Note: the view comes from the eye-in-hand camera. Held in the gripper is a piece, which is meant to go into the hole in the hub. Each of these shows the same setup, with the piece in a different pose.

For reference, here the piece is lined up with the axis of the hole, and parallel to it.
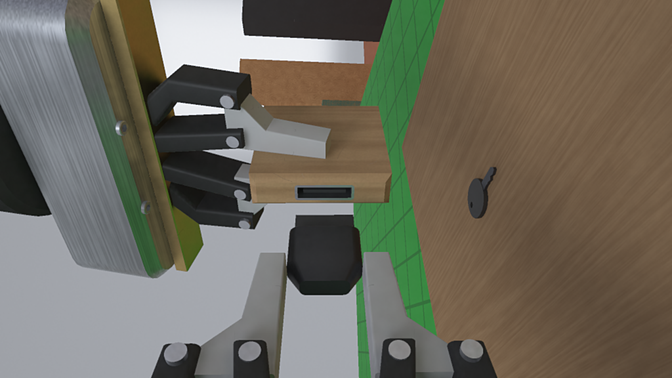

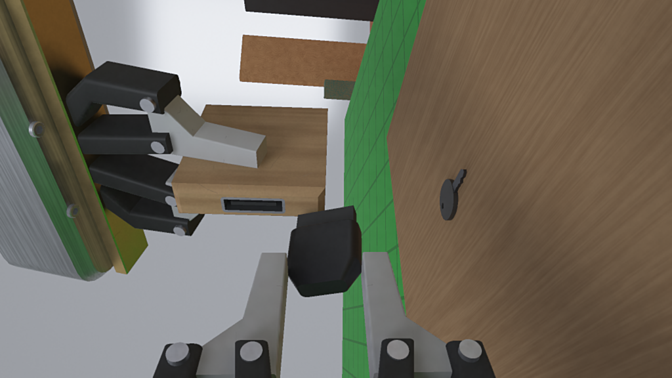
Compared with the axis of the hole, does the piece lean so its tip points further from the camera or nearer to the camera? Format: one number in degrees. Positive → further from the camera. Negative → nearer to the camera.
-3

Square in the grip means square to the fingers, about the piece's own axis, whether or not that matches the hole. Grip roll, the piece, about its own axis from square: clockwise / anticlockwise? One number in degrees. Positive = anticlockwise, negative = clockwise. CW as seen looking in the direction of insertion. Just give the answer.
16

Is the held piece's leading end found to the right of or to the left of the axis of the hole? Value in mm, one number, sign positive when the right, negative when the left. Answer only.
23.0

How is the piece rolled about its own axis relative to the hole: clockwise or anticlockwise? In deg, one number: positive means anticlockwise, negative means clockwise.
17
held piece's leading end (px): x=327, y=214
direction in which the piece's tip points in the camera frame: [0.03, -0.68, 0.74]

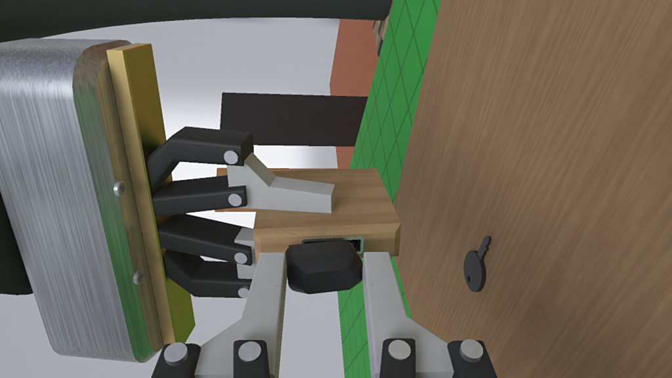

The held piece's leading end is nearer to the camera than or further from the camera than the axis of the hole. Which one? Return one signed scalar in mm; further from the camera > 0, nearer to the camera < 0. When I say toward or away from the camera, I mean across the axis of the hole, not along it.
-0.8

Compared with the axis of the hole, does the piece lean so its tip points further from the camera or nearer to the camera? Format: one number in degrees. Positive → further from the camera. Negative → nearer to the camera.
13

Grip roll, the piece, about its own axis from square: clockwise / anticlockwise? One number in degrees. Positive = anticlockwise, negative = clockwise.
3

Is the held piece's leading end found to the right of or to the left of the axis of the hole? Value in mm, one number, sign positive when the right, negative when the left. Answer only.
-5.0

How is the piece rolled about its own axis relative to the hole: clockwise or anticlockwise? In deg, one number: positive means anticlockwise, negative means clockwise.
2
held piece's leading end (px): x=317, y=248
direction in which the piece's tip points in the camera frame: [-0.15, -0.19, 0.97]

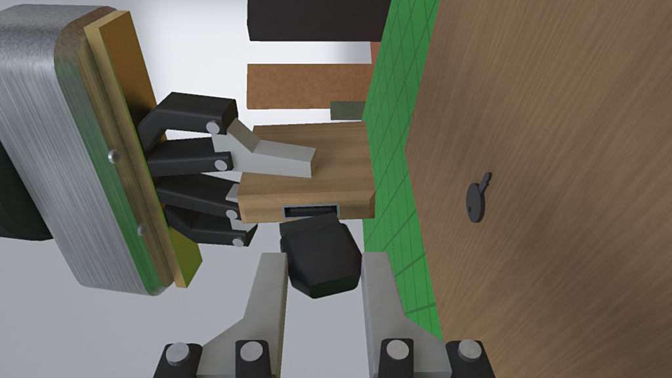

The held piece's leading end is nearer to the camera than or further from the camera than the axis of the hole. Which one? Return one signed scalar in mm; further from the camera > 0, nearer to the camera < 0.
-7.6

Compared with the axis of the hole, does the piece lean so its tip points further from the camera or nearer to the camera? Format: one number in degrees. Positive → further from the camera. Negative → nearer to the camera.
2

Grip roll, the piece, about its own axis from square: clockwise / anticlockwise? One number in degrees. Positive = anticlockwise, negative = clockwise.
0

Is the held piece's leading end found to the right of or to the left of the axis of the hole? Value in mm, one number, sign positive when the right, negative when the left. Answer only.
-1.0

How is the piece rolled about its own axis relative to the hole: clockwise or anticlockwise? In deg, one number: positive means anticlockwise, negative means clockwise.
-3
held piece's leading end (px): x=307, y=222
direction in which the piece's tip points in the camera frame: [-0.30, -0.56, 0.77]

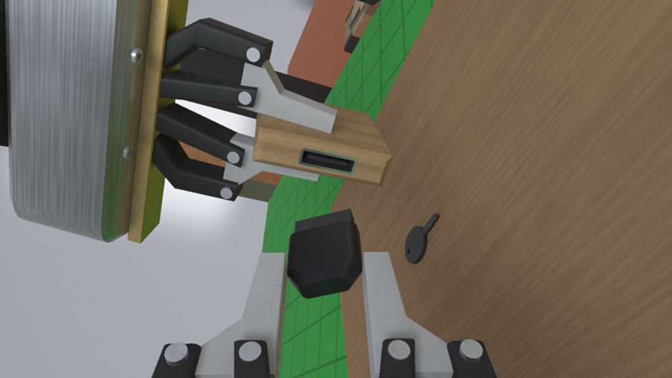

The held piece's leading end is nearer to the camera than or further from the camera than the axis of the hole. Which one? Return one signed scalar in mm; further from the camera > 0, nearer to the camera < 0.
9.1

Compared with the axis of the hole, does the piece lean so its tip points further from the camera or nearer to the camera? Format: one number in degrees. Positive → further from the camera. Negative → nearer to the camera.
-9

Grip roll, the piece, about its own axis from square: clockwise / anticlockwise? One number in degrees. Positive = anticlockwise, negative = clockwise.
17

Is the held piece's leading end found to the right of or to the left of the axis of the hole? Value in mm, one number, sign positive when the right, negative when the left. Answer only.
-5.3

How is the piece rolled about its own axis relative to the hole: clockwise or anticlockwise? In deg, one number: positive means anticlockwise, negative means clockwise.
32
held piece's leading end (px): x=324, y=219
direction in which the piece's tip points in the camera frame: [-0.02, -0.60, 0.80]
